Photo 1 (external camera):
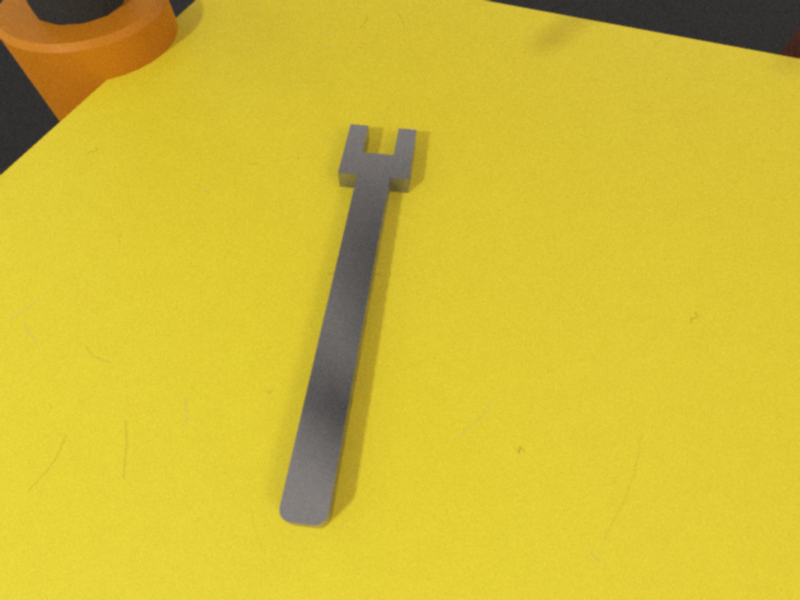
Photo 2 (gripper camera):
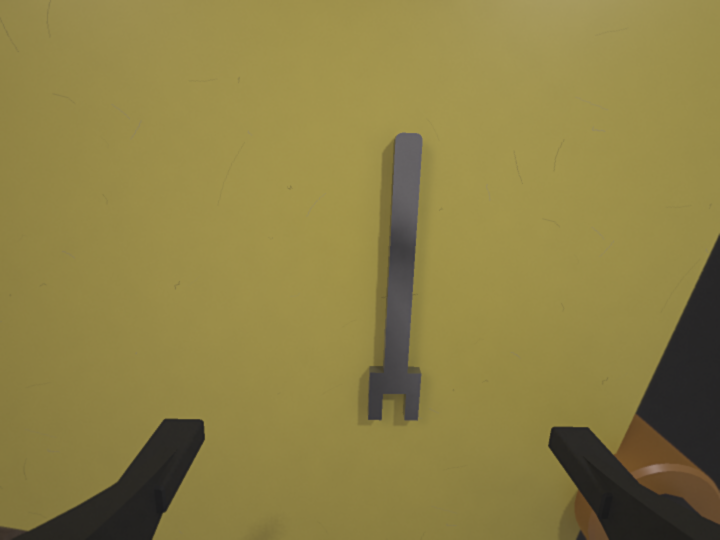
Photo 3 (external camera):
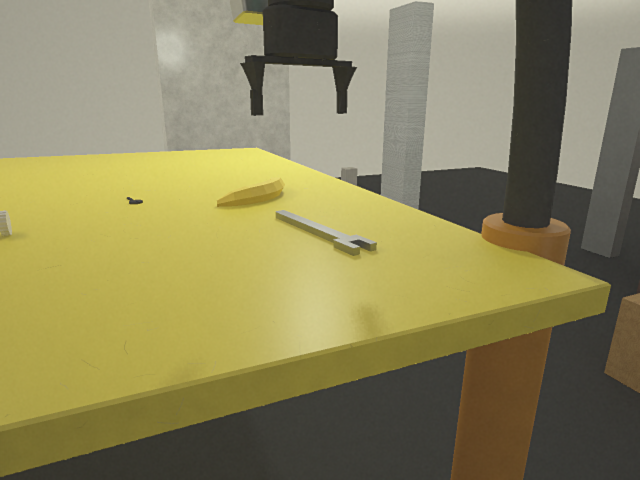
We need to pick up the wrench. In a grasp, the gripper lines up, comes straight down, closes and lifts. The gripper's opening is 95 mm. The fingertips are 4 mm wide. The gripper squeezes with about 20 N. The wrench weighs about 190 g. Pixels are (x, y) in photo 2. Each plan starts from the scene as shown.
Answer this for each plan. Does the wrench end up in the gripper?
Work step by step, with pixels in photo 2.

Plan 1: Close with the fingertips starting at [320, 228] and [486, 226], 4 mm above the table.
Way in: clear.
The fingers overlap it by 5 mm from their tips.
Width at the pads: 14 mm
Once gripped, the pads press on it head-on.
Weight: about 190 g
Center of mass: [398, 300], 44 mm horizontally from the middle of where it's gripped
The pads can hold that.
Answer: Yes

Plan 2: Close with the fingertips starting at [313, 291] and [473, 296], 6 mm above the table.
Way in: clear.
The fingers overlap it by 3 mm from their tips.
Width at the pads: 13 mm
Once gripped, the pads press on it head-on.
Weight: about 190 g
Center of mass: [398, 300], 5 mm horizontally from the middle of where it's gripped
The pads can hold that.
Answer: Yes

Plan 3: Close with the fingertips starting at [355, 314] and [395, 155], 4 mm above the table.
Way in: a finger hits the wrench at [396, 135].
Answer: No

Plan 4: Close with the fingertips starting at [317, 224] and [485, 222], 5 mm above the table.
Way in: clear.
The fingers overlap it by 3 mm from their tips.
Width at the pads: 13 mm
Once gripped, the pads press on it head-on.
Weight: about 190 g
Center of mass: [398, 300], 47 mm horizontally from the middle of where it's gripped
The pads can hold that.
Answer: Yes

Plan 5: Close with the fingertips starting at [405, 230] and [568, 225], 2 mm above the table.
Way in: a finger hits the wrench at [405, 237].
Answer: No

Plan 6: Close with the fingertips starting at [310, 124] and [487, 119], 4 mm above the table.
Way in: clear.
Between the pads: nothing. They close 4 mm to the side of it.
Answer: No
